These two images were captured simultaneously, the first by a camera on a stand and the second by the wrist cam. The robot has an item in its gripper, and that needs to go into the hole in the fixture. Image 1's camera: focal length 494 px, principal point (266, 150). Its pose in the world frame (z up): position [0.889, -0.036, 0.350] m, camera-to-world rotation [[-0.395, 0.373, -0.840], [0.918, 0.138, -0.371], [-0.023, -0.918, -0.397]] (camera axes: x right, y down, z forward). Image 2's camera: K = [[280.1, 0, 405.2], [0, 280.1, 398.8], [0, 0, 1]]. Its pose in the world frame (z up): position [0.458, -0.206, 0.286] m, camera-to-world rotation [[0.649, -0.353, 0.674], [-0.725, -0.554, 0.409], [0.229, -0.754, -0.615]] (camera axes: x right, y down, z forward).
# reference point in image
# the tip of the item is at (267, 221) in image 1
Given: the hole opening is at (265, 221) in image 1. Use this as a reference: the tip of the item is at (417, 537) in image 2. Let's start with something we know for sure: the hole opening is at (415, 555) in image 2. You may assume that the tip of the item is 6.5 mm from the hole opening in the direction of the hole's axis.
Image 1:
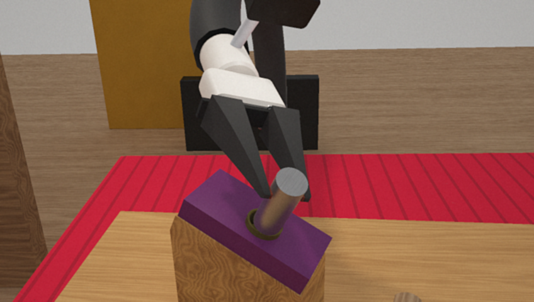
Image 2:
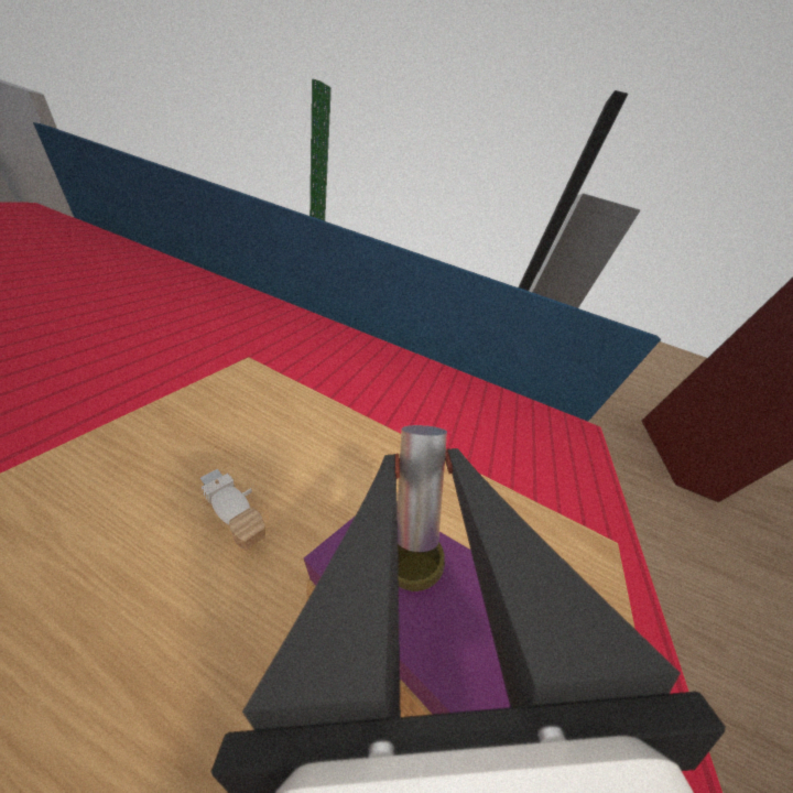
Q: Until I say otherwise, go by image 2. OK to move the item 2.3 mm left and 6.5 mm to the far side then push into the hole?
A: Not yet. That move goes the wrong way. Tilt the item's tail end 9° left and 16° to the near side, pivoting on its tip. Shift the item 2.3 mm left and 6.5 mm to the near side. Then push it straight in.
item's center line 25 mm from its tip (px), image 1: (276, 207)
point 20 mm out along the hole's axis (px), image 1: (273, 205)
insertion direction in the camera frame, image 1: [-0.36, 0.78, 0.51]
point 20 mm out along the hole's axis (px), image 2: (412, 530)
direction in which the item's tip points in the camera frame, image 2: [-0.06, 0.99, 0.11]
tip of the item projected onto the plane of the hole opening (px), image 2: (417, 545)
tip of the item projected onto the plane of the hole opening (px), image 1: (265, 227)
